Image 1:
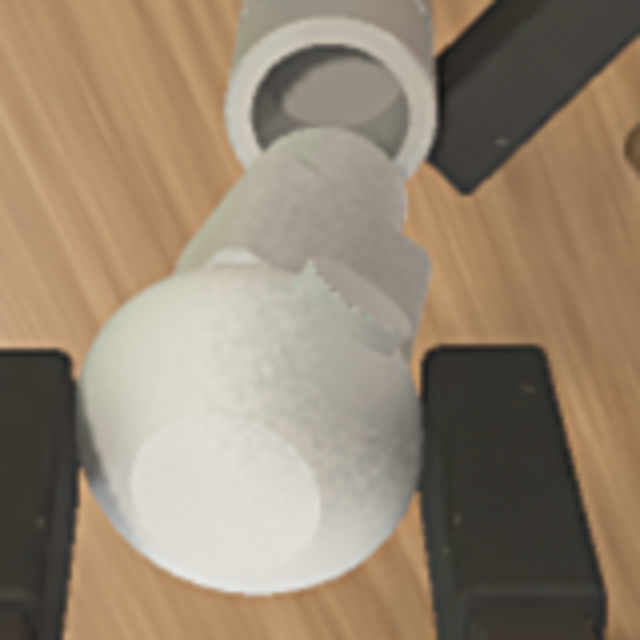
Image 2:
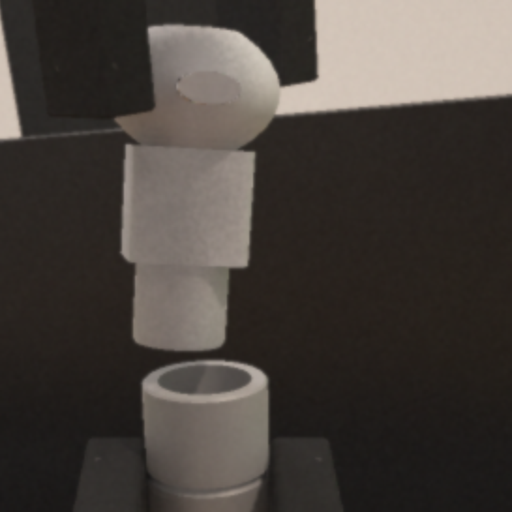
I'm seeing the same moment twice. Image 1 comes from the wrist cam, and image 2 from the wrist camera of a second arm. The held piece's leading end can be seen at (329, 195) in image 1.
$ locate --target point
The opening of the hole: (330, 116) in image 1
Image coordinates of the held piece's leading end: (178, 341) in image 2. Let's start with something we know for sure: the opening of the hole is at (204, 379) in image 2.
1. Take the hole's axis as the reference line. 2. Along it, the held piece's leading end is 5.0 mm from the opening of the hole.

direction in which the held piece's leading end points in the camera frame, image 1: [0.20, -0.43, 0.88]
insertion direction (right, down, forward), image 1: [0.07, -0.43, 0.90]
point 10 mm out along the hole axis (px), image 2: (202, 316)
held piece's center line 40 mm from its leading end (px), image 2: (192, 80)
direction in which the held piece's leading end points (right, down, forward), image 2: [-0.06, 0.98, 0.19]
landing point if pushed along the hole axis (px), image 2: (179, 372)
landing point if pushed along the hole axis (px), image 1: (330, 170)
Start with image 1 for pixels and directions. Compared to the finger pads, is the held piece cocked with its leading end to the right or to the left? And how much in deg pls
right, 11°
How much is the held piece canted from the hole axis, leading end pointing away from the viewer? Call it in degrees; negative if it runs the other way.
-1
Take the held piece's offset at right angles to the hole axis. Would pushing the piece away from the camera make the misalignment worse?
Yes
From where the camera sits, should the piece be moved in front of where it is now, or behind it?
in front
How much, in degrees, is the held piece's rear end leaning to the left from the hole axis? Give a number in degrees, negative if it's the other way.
+7
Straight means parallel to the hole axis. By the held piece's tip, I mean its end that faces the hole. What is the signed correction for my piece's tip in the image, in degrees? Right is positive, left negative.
-7°
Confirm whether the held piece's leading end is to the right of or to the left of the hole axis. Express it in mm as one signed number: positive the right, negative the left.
0
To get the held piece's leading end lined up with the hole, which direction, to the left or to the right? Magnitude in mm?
0 mm
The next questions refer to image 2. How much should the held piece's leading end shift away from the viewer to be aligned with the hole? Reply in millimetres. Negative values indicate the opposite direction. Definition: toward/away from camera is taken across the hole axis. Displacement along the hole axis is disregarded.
-4
